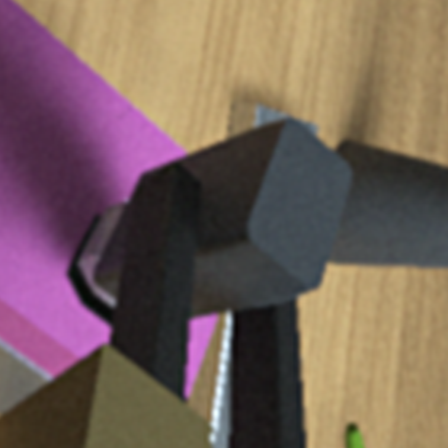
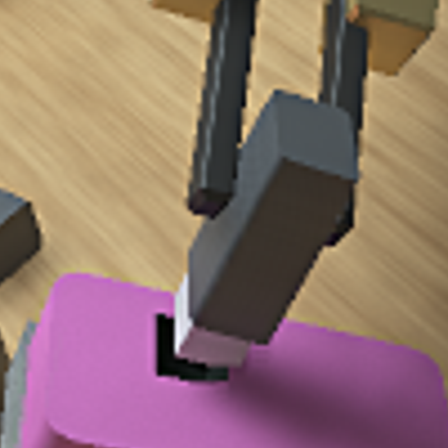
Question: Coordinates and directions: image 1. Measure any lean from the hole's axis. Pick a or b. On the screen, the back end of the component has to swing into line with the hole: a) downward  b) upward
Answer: a

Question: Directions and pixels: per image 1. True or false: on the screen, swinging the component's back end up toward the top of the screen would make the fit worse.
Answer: True

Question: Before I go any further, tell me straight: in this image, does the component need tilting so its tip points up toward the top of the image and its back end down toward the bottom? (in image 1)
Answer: Yes

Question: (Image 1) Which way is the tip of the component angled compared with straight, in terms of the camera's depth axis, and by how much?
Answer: Away from the camera, 2°

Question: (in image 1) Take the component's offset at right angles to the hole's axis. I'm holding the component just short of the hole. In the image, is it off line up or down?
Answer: up

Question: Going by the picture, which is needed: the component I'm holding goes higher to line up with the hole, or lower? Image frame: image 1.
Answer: lower
